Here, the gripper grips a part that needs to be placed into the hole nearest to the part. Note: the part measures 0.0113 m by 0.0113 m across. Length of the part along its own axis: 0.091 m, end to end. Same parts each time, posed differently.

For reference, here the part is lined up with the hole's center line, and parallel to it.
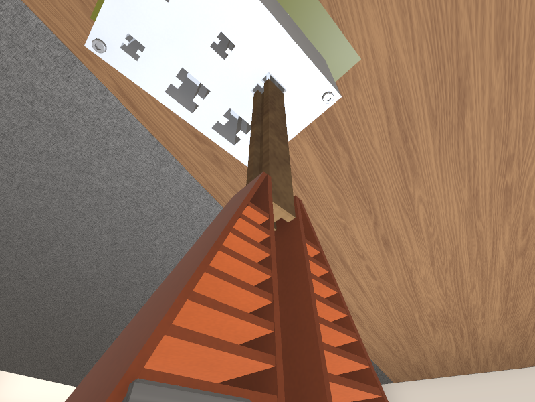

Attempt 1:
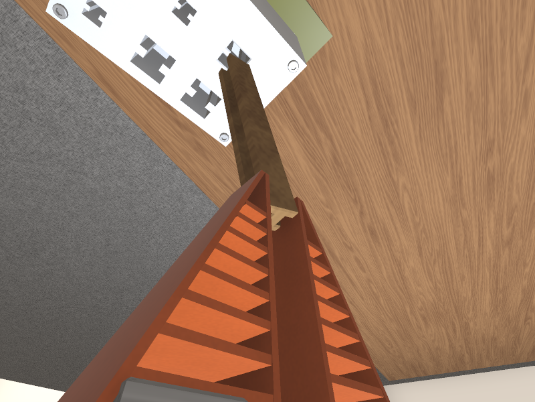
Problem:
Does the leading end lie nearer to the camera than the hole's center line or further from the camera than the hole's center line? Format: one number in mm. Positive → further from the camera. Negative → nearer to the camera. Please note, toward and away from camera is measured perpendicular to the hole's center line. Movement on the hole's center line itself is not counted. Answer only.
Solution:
-2.0
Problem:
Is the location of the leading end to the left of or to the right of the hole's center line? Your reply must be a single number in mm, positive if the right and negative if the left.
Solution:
1.0
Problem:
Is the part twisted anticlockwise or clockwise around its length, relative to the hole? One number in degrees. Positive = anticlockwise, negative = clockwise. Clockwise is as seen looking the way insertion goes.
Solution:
9.2
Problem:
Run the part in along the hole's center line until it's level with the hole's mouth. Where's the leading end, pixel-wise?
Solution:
(236, 56)
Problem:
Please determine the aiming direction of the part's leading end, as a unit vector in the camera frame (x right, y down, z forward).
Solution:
[-0.21, -0.79, 0.57]

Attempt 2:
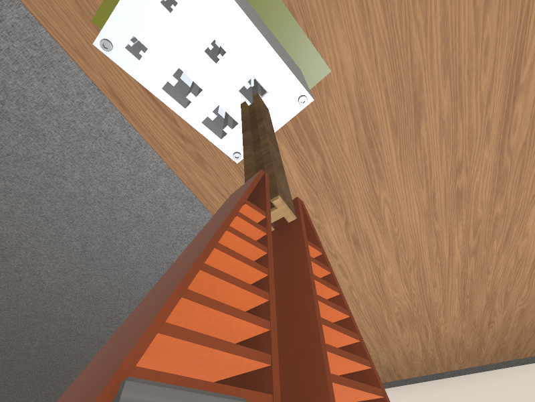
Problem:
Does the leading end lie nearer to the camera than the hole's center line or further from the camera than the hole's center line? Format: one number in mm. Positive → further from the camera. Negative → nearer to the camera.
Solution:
-2.9
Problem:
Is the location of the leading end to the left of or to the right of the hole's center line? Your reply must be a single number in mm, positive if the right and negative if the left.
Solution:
0.8
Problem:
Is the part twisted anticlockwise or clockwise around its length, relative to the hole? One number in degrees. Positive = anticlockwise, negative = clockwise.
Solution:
-10.5
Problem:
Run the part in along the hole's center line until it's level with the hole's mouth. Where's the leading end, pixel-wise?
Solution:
(253, 87)
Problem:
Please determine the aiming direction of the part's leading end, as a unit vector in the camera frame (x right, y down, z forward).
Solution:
[-0.10, -0.63, 0.77]

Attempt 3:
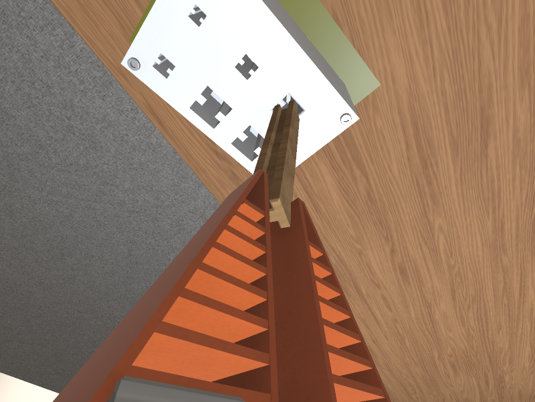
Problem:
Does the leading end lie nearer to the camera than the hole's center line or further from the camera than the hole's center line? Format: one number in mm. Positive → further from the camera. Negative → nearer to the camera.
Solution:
0.4
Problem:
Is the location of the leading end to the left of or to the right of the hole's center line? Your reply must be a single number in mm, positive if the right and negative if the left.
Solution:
-0.2
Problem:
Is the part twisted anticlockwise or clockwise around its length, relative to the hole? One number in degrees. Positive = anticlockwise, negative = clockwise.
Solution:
-26.3
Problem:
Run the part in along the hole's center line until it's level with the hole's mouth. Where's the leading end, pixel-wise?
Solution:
(287, 110)
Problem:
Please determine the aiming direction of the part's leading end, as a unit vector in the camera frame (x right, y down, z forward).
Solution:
[0.13, -0.61, 0.79]

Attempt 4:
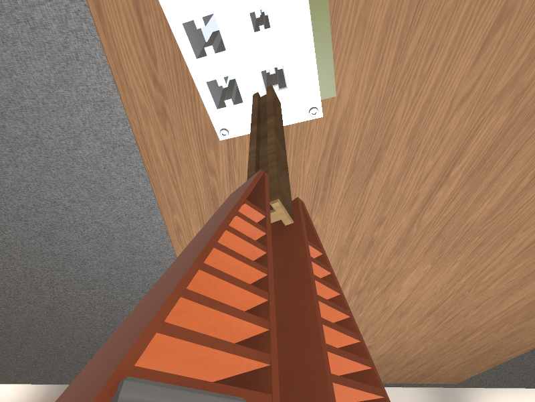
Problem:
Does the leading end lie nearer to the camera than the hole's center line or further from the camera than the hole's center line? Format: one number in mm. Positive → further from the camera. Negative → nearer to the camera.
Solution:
0.9
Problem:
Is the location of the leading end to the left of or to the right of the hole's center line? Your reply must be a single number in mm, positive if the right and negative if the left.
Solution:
-4.3
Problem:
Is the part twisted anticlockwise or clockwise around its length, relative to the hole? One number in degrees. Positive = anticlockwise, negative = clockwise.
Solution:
12.8
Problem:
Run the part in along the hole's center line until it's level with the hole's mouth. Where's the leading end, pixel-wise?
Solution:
(267, 81)
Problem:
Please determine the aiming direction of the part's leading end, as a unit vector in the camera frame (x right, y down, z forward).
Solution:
[-0.01, -0.68, 0.74]

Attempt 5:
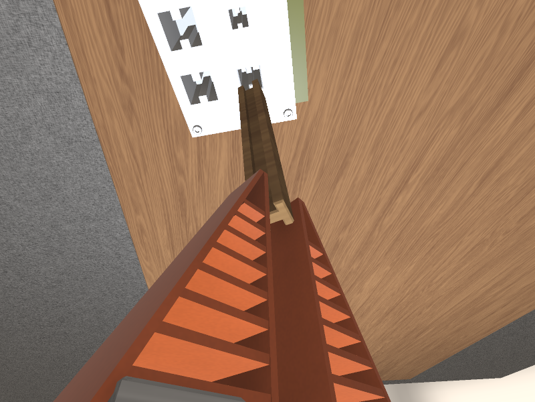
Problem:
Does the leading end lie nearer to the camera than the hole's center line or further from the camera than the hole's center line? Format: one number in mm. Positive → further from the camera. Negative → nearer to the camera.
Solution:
-2.0
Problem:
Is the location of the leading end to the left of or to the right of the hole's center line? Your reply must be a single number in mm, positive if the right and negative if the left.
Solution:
0.2
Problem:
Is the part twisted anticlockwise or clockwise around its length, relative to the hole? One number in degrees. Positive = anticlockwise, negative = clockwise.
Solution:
13.2
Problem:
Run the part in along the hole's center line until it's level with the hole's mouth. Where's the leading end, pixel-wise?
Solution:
(250, 75)
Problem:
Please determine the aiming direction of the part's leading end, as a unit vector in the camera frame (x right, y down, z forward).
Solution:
[-0.11, -0.70, 0.70]

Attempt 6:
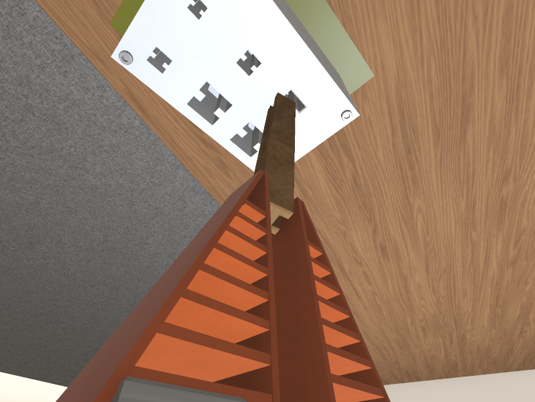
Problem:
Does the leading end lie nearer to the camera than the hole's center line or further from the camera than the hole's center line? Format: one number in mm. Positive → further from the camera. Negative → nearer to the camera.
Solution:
-1.5
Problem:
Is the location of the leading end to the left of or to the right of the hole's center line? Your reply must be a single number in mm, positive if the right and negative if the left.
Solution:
-4.3
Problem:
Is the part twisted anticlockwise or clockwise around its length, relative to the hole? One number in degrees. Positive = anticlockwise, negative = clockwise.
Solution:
18.4
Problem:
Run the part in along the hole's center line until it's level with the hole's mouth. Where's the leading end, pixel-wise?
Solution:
(281, 105)
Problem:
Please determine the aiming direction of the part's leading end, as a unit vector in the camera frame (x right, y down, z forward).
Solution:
[0.09, -0.64, 0.76]
